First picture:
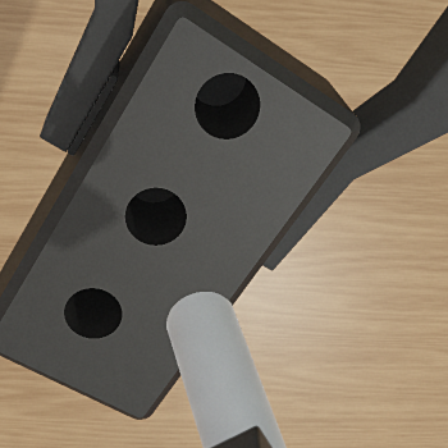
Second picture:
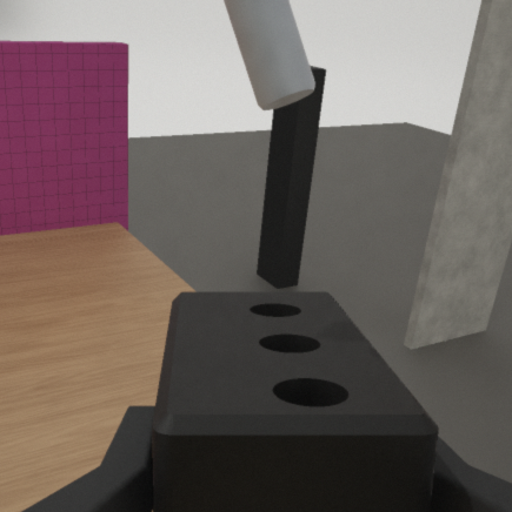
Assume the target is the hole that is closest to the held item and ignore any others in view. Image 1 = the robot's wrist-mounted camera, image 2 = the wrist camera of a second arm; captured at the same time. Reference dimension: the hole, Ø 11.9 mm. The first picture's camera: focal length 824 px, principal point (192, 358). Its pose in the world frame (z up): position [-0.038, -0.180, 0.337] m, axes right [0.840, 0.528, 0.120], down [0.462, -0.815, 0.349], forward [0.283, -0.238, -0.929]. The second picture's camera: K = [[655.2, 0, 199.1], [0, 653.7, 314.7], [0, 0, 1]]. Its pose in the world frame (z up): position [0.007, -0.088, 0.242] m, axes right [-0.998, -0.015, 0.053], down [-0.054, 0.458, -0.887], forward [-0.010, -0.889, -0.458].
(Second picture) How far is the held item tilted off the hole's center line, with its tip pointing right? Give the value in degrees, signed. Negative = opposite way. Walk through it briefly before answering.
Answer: Tip at (288, 100)
10 mm back along its center line: (269, 41)
If it were straight, that would be at (290, 35)
The difference has a component of 21.0 px left
At about 6.12 px/mm, that's 21.0 / 6.12 = 3.4 mm
Its back end leans asin(3.4 / 10) = 20° that way, so its tip points right
Answer: 20

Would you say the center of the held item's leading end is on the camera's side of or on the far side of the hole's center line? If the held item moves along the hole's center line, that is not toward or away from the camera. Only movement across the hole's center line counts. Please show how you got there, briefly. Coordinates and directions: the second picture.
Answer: The second picture: tip at (288, 100), hole at (289, 343)
The first picture: tip at (198, 313), hole at (155, 217)
Let g be the gap along the axis, d the offset away from the second picture's camera, and s the offset to the right in the second picture
s ≈ -1.9 mm
In the second picture it looks 40.7 mm out along the axis: 0.95 g + 0.31 d = 40.7
In the first picture it looks 5.4 mm across the axis (right is positive): -0.67 d - 0.75 s = 5.4
Solving: g = 44.8 mm, d = -5.9 mm
Answer: Camera's side

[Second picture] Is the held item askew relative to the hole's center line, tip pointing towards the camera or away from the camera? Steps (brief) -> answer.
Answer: If it were straight, the held item would be seen about 93° from end-on
It's seen about 99° from end-on
Its back end leans 99 - 93 = 6° away from the camera, so its tip points towards the camera
Answer: Towards
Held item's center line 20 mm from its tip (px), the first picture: (236, 424)
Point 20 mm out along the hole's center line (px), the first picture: (158, 262)
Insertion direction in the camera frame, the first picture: [-0.06, -0.53, 0.84]
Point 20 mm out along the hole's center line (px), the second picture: (293, 241)
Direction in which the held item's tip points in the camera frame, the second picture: [0.33, 0.94, 0.10]
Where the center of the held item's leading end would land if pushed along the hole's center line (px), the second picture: (279, 352)
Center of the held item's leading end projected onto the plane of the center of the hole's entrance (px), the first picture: (183, 199)
